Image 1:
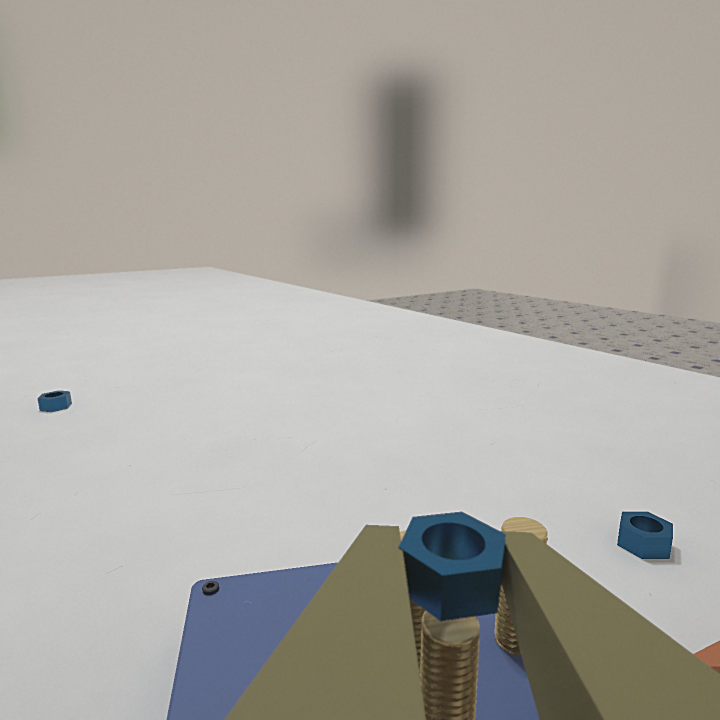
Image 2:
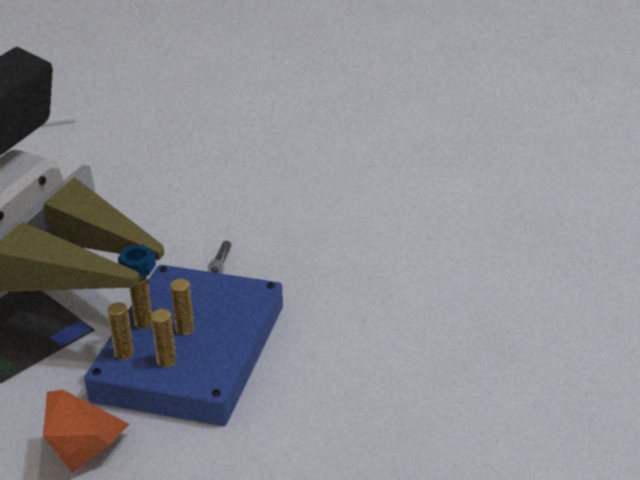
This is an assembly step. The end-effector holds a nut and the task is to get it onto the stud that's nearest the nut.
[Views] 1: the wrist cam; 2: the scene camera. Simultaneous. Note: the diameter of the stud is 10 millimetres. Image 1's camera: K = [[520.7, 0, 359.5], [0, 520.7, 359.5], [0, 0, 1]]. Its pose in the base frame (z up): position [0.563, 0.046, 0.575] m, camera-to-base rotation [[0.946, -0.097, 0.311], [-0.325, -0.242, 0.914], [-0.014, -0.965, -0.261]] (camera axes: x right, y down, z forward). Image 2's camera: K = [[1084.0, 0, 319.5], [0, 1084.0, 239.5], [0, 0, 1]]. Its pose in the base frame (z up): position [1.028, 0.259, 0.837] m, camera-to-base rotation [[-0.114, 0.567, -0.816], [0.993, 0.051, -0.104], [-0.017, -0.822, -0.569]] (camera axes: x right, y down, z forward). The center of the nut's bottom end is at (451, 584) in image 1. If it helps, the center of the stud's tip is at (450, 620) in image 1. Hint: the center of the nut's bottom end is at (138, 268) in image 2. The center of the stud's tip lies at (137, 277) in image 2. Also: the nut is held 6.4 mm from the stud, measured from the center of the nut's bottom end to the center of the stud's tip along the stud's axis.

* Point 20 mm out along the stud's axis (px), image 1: (454, 516)
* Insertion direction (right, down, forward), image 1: [0.01, 0.97, 0.26]
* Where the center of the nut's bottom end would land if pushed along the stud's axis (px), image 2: (139, 278)
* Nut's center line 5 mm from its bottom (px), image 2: (136, 260)

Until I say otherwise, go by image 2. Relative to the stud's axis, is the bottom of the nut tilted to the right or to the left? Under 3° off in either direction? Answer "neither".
neither

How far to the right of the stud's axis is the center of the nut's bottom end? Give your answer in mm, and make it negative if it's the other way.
0.9

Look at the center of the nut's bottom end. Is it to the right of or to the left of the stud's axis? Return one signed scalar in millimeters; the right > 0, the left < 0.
0.9
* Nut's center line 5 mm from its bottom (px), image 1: (452, 558)

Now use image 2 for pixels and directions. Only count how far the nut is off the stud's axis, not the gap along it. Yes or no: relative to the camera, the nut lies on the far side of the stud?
No
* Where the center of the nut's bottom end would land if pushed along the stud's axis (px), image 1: (449, 616)
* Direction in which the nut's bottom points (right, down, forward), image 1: [0.00, 0.97, 0.26]
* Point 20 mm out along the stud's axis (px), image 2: (133, 245)
